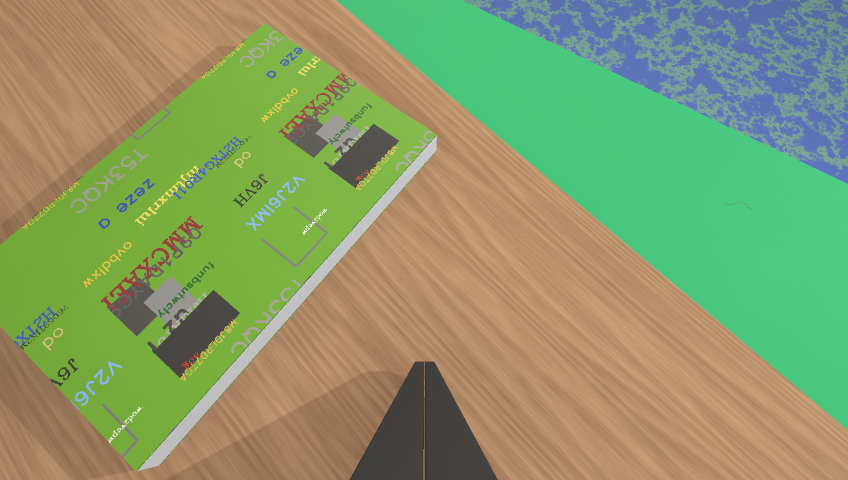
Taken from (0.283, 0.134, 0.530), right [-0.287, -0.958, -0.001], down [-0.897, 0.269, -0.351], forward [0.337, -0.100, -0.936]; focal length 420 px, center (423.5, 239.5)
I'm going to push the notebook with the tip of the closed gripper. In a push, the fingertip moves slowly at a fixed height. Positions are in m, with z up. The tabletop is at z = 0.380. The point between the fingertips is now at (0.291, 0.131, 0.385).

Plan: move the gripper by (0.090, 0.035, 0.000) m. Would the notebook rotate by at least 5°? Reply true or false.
true

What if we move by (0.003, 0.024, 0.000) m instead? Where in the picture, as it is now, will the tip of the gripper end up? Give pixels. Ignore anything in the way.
(351, 383)

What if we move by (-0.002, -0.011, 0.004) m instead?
(460, 367)
